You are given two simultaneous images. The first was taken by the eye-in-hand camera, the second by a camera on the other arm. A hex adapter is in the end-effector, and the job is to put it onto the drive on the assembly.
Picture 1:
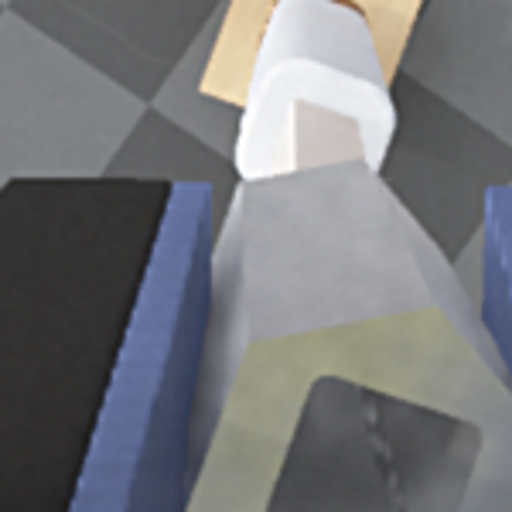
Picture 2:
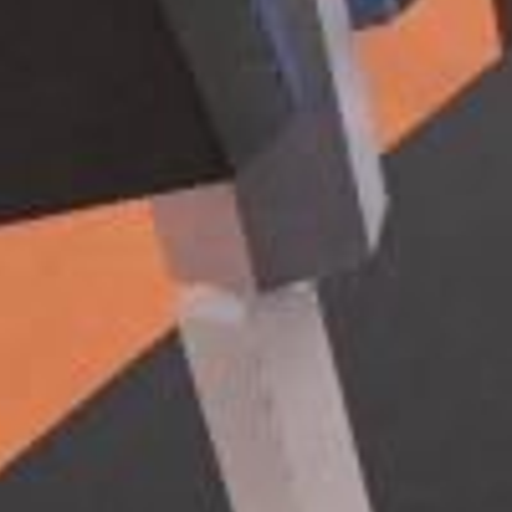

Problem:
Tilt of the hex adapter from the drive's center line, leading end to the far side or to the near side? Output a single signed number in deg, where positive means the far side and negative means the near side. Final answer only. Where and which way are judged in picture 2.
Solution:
3

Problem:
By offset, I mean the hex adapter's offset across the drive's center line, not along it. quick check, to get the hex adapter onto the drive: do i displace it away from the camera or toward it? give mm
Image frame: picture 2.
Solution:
away from the camera, 1.4 mm

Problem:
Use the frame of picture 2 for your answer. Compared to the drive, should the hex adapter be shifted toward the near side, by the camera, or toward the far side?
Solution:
Toward the far side, 1.4 mm.

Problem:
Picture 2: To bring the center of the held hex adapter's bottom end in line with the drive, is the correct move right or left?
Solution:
Left

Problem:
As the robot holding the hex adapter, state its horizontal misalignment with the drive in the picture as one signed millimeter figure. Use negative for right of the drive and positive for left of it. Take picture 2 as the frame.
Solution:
-3.0 mm
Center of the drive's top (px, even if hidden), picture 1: [320, 319]
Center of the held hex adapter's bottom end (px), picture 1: [319, 273]
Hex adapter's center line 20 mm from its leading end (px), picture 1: [344, 377]
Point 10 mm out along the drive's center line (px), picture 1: [321, 375]
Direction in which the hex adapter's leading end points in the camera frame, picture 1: [-0.09, -0.01, 1.00]
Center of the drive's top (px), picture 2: [239, 281]
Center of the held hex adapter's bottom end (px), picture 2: [281, 243]
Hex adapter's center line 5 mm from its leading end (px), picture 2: [262, 166]
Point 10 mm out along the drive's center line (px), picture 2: [196, 124]
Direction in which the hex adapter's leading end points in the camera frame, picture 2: [0.14, 0.80, 0.59]
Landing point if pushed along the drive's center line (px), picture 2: [290, 278]
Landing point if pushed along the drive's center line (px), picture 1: [319, 263]
